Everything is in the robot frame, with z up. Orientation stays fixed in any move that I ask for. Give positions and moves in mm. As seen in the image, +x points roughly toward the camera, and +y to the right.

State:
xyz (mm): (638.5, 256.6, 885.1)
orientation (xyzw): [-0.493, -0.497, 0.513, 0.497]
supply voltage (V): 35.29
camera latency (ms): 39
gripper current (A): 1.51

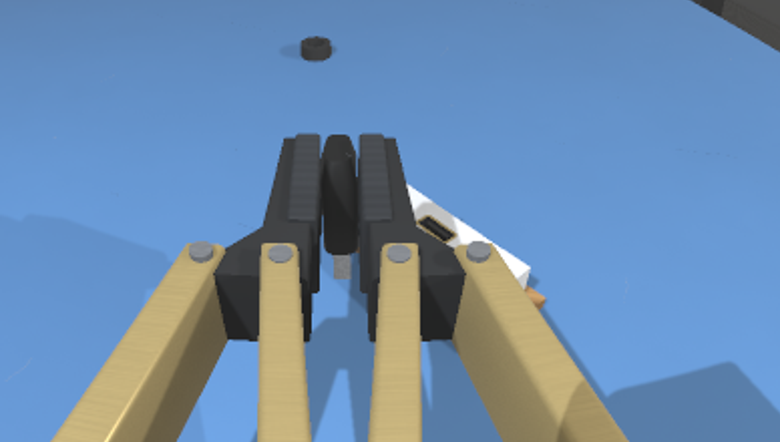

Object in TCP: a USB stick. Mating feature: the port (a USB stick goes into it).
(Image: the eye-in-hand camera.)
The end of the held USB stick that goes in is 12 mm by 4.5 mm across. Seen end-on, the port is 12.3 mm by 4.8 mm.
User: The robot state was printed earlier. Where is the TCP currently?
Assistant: (638.5, 256.6, 885.1)
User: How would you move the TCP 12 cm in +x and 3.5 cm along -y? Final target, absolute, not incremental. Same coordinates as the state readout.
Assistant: (758.5, 221.6, 885.1)
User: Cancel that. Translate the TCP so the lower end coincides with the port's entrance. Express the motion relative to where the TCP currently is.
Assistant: (-21.2, 29.1, -6.3)
